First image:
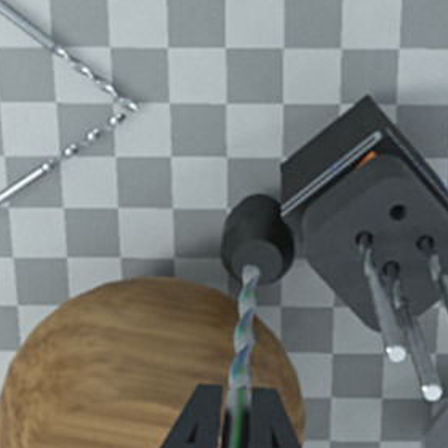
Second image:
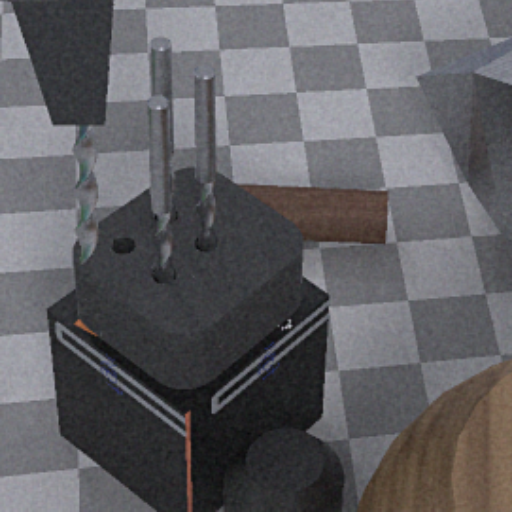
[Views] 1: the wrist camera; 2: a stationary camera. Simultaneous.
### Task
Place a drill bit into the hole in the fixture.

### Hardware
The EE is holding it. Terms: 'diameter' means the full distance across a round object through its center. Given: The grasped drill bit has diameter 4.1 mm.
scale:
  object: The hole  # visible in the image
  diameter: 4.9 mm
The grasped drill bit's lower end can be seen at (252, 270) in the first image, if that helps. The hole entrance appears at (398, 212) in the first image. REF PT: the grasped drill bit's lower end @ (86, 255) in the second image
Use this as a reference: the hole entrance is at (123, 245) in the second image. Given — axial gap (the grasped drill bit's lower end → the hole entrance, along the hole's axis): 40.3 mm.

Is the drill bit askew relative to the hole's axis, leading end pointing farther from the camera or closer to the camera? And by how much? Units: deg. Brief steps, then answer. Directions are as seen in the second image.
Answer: Leading end at (86, 255)
30 mm back along its center line: (84, 137)
If it were straight, that would be at (77, 134)
The difference has a component of 4.0 px closer to the camera
At about 4.14 px/mm, that's 4.0 / 4.14 = 1.0 mm
Its rear end leans asin(1.0 / 30) = 2° that way, so its leading end points farther from the camera
=> Farther, 2 degrees
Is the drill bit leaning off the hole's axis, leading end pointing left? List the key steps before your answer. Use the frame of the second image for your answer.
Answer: Leading end at (86, 255)
30 mm back along its center line: (84, 137)
If it were straight, that would be at (77, 134)
The difference has a component of 7.5 px right
At about 6.3 px/mm, that's 7.5 / 6.3 = 1.2 mm
Its rear end leans asin(1.2 / 30) = 2° that way, so its leading end points left
=> Yes
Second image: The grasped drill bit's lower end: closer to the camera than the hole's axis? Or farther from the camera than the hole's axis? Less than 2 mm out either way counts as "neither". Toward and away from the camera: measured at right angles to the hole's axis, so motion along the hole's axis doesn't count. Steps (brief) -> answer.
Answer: The second image: leading end at (86, 255), hole at (123, 245)
The first image: leading end at (252, 270), hole at (398, 212)
Let g be the gap along the axis, d the offset away from the second image's camera, and s the offset to the right in the second image
s ≈ -6.9 mm
In the second image it looks -1.3 mm out along the axis: 0.68 g + 0.74 d + 0.01 s = -1.3
In the first image it looks -33.4 mm across the axis (right is positive): 0.93 d - 0.37 s = -33.4
Solving: g = 40.3 mm, d = -38.7 mm
=> Closer
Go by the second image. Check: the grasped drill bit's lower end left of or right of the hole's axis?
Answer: Left
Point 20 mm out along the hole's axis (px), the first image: (413, 248)
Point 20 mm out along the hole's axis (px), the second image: (119, 178)
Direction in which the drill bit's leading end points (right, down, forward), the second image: [-0.19, 0.73, 0.65]
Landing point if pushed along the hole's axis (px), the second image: (98, 395)
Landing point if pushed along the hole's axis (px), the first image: (257, 192)
